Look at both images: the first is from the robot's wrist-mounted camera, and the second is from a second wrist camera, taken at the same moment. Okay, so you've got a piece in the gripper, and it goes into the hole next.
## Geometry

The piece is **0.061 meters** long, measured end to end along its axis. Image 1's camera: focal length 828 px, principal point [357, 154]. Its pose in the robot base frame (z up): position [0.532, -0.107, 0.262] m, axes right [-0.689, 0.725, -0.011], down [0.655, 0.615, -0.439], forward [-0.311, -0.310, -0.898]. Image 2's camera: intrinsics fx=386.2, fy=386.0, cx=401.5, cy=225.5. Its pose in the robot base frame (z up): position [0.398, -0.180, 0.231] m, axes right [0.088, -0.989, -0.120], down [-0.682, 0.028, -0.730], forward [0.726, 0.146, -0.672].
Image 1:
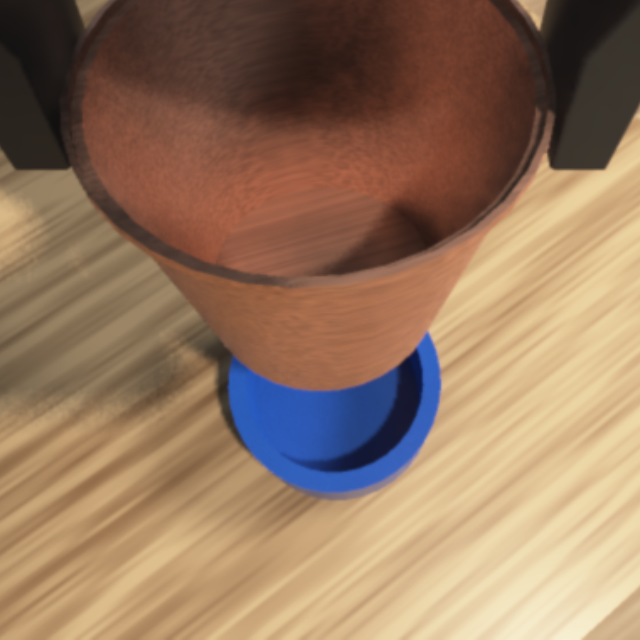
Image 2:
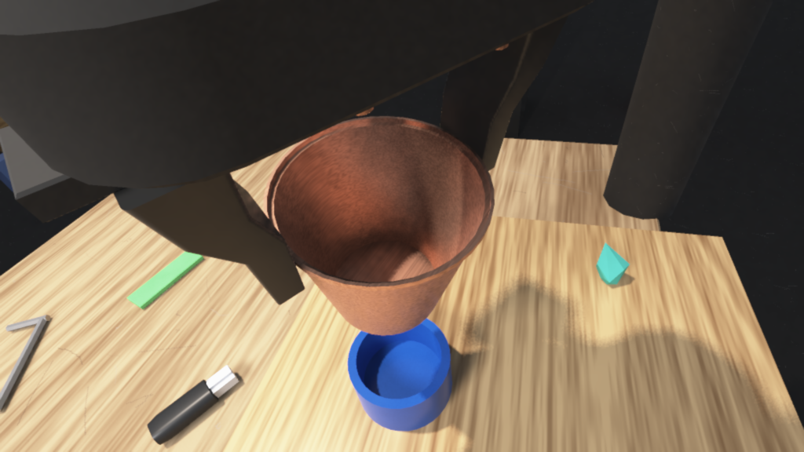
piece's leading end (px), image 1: [323, 279]
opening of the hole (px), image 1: [334, 378]
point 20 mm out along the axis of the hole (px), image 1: [332, 362]
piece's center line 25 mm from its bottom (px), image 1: [318, 210]
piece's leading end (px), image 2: [386, 283]
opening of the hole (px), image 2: [398, 355]
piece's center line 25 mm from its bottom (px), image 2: [384, 251]
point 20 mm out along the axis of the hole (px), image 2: [393, 336]
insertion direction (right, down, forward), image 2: [0.12, 0.73, 0.67]
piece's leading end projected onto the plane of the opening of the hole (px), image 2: [404, 363]
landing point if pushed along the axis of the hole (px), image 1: [335, 356]

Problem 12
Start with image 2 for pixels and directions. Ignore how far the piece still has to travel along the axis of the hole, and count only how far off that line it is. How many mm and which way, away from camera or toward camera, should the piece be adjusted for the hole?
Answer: 5.4 mm away from the camera.

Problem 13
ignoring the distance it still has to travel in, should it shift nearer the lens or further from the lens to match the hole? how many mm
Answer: further from the lens, 5.4 mm

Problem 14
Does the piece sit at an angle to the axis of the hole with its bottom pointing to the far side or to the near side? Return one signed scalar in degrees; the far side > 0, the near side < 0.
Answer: 11

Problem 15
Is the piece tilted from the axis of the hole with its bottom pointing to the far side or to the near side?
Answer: far side

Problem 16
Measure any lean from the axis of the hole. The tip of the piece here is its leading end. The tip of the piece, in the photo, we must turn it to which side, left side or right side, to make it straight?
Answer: right

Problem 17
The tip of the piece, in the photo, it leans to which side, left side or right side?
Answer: left

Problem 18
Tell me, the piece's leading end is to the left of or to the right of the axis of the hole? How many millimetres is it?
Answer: 2.5 mm right

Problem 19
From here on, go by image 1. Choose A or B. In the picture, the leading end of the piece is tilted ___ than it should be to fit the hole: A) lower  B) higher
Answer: A

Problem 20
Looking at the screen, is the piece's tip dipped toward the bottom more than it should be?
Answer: Yes

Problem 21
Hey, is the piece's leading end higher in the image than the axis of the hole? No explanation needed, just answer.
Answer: yes
